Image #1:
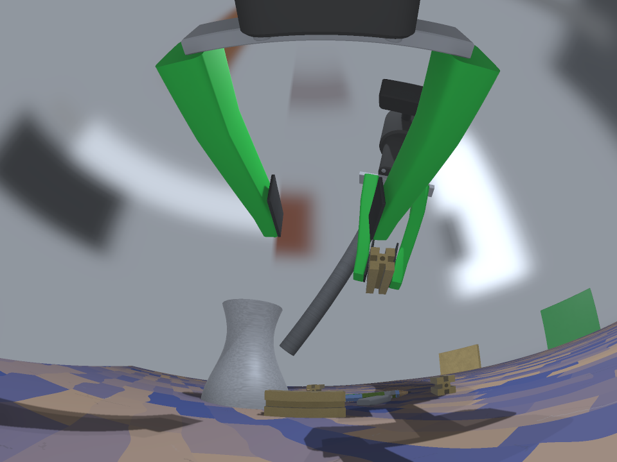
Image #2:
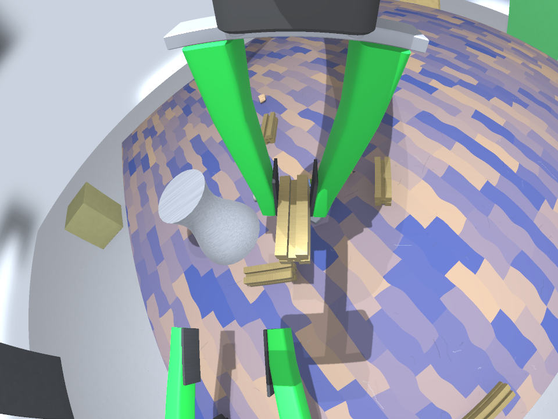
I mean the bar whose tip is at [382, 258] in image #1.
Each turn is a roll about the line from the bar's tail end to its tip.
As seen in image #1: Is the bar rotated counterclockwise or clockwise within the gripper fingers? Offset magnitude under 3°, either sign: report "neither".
counterclockwise
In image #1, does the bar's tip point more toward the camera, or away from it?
toward
